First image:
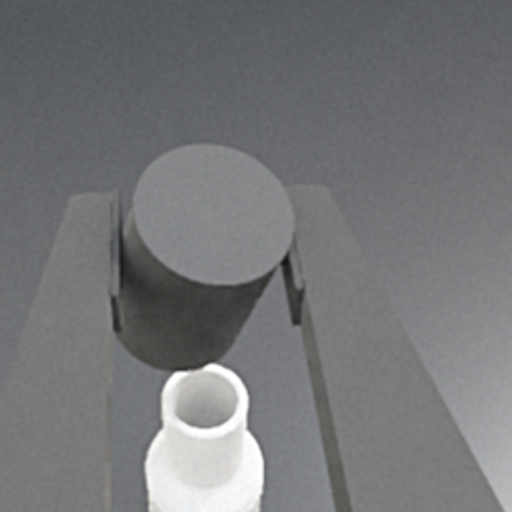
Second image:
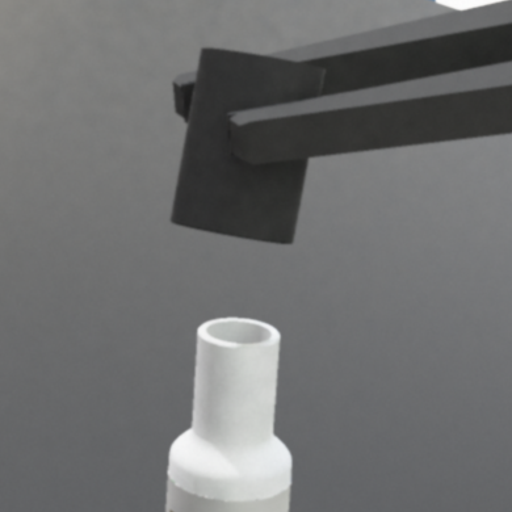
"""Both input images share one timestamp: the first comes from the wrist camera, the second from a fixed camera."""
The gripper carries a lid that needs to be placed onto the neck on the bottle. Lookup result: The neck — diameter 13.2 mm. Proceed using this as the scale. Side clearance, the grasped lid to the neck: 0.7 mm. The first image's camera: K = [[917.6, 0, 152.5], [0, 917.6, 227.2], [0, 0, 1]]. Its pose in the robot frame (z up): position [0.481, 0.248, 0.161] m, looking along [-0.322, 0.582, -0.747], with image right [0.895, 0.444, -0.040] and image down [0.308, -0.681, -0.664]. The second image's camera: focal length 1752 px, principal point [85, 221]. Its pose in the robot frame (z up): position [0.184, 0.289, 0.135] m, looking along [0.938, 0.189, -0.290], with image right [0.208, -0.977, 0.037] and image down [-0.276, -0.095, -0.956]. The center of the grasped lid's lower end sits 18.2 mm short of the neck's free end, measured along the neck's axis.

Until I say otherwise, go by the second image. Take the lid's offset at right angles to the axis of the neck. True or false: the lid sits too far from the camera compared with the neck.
False
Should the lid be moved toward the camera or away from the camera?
away from the camera
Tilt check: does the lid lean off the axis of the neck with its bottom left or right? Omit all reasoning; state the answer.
Left
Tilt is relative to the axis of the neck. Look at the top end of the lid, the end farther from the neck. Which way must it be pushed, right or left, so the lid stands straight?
Left
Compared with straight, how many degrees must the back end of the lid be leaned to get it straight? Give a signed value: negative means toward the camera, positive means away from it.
-14°
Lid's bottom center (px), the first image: [174, 309]
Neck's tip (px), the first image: [204, 399]
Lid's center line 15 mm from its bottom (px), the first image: [194, 260]
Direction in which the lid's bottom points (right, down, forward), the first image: [-0.15, 0.50, 0.85]
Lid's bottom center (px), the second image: [231, 233]
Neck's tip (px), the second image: [238, 332]
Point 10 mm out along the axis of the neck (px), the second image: [242, 273]
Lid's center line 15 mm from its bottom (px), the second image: [248, 138]
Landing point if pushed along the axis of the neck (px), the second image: [224, 342]
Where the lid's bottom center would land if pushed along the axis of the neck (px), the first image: [177, 378]
